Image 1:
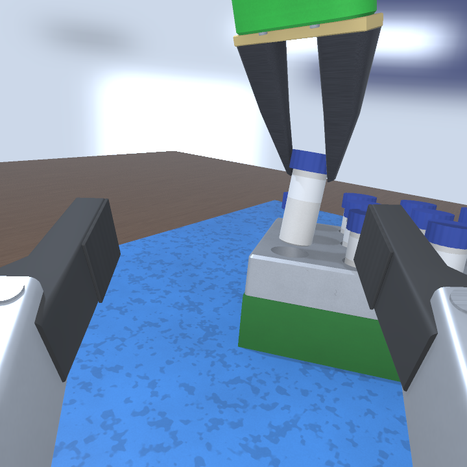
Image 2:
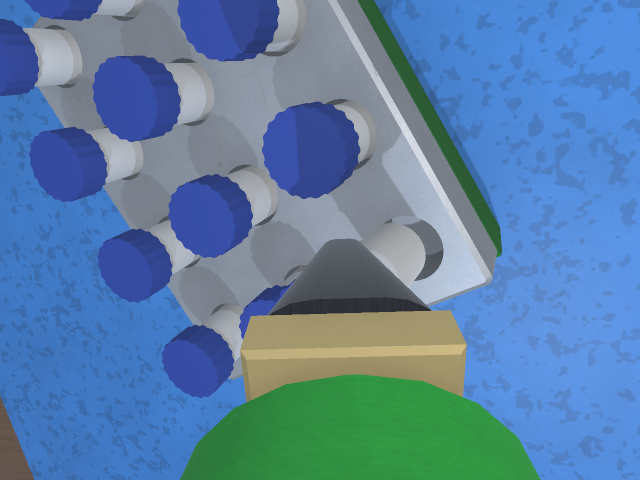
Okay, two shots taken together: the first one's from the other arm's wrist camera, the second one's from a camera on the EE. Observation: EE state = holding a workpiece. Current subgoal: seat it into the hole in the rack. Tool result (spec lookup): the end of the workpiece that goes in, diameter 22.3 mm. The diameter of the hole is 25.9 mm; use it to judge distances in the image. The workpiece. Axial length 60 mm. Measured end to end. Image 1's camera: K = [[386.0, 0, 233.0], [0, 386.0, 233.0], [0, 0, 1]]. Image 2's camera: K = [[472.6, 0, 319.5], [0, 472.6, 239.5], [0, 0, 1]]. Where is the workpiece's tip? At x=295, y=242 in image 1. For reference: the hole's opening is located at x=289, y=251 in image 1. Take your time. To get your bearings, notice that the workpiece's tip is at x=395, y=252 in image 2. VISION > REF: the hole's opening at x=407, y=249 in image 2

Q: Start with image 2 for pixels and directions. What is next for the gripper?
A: Swing the workpiece's rear end 4° to the right, pivoting on its tip. Move the workpiece 3 mm to the right. Then guide it straight in.
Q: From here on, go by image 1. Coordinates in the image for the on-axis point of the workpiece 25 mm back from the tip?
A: x=302, y=206
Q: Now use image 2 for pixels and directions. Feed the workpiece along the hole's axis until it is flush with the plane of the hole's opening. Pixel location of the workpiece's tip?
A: x=399, y=245
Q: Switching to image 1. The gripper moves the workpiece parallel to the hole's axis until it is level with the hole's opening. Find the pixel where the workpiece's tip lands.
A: x=293, y=251
